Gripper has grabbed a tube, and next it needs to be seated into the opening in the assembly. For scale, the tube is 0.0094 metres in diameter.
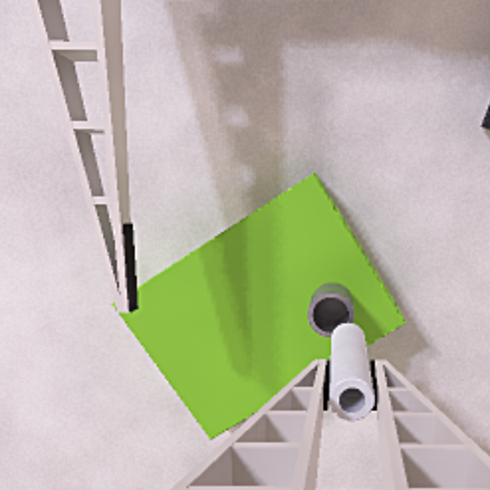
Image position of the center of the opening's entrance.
x=330, y=315
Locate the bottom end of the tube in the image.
x=348, y=339
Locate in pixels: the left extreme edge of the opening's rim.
x=312, y=315
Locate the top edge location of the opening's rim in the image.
x=330, y=297
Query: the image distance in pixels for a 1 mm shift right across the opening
3.4
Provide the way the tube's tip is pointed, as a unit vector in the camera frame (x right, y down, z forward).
[-0.02, -0.26, 0.97]
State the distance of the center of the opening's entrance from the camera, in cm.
19.2 cm
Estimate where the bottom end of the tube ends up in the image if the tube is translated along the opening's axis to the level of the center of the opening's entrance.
x=348, y=331
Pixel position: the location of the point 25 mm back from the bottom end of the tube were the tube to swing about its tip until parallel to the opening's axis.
x=348, y=364
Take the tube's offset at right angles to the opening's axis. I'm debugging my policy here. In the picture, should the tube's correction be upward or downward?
Upward
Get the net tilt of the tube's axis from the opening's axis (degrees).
1
